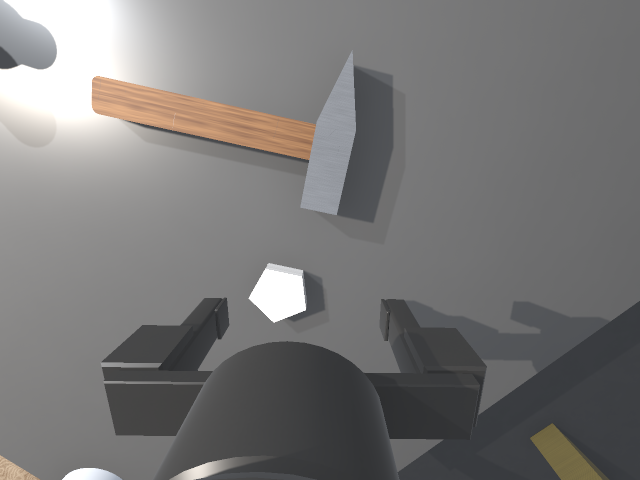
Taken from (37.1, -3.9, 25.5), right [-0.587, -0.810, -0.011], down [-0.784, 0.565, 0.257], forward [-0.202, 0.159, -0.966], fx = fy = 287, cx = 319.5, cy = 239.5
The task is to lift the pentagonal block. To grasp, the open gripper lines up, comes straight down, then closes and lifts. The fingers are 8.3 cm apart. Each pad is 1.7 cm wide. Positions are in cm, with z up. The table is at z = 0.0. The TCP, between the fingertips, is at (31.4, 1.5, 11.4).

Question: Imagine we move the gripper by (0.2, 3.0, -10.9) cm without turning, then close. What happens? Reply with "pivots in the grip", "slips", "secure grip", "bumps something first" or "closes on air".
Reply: secure grip

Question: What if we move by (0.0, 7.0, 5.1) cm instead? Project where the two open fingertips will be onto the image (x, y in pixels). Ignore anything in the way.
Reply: (62, 460) and (261, 462)

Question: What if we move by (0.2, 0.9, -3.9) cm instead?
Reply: (235, 288) and (357, 288)

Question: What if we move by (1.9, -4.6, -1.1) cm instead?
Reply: (276, 231) and (428, 231)

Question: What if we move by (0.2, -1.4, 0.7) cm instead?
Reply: (240, 301) and (402, 302)
